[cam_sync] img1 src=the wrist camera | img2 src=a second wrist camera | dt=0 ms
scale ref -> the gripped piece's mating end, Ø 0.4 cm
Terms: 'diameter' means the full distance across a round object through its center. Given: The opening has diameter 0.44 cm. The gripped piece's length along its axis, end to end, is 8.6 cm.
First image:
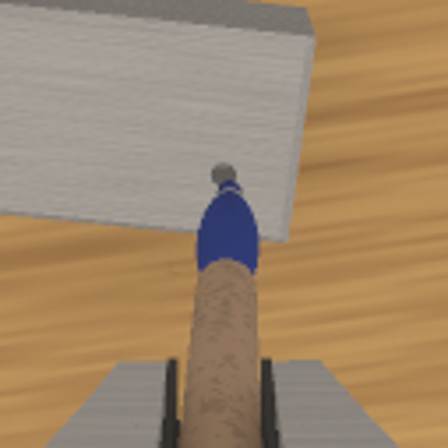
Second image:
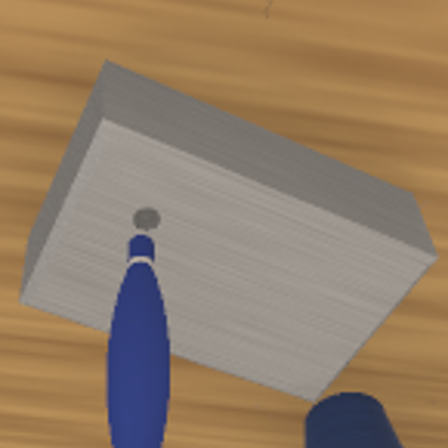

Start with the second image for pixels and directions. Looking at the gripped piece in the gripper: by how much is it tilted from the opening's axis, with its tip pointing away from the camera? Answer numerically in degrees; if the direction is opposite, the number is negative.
-8
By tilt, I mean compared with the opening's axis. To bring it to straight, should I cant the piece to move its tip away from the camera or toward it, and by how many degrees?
Tip away from the camera, 8°
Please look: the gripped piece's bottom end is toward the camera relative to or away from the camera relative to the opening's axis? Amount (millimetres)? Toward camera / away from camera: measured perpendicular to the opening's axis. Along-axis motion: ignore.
toward, 0.2 mm
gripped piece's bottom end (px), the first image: x=229, y=191
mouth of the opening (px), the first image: x=223, y=175
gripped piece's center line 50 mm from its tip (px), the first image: x=225, y=317
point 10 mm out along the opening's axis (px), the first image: x=223, y=201
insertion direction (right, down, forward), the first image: [-0.01, -0.21, 0.98]
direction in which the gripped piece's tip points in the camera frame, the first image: [0.02, -0.07, 1.00]
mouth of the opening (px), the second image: x=146, y=220
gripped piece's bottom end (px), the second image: x=140, y=243
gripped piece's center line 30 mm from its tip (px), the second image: x=137, y=399
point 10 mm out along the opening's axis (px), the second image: x=147, y=257
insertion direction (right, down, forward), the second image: [0.00, -0.72, 0.69]
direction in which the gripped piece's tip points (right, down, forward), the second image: [0.02, -0.81, 0.58]
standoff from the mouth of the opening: 6.8 mm
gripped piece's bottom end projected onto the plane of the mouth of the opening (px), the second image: x=140, y=219
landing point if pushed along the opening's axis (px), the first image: x=229, y=174
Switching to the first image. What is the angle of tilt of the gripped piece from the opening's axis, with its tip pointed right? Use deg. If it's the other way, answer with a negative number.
1
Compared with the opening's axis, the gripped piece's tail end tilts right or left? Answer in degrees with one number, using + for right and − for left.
-1
